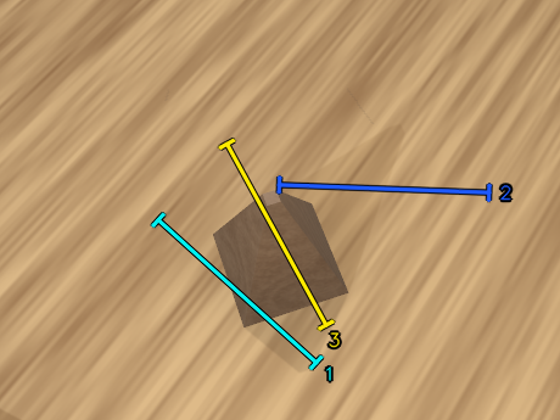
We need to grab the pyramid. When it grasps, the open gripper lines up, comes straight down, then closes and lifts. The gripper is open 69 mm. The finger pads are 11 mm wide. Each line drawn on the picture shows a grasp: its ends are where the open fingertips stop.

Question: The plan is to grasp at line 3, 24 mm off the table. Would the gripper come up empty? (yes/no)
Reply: no
